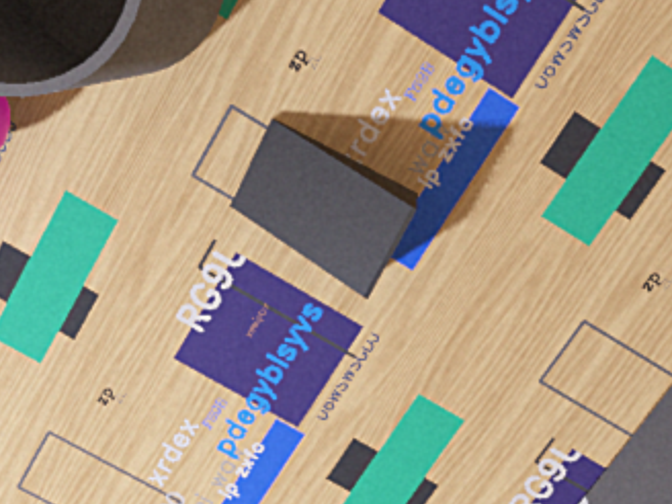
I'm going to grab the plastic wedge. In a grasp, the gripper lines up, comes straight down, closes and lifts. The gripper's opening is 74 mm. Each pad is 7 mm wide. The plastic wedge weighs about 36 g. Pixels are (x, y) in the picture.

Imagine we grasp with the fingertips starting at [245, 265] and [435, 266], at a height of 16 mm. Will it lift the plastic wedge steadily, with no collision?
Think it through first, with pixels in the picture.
Way in: clear.
The fingers overlap it by 13 mm from their tips.
They meet a corner or a slope.
That's too steep for friction to hold.
Answer: No.
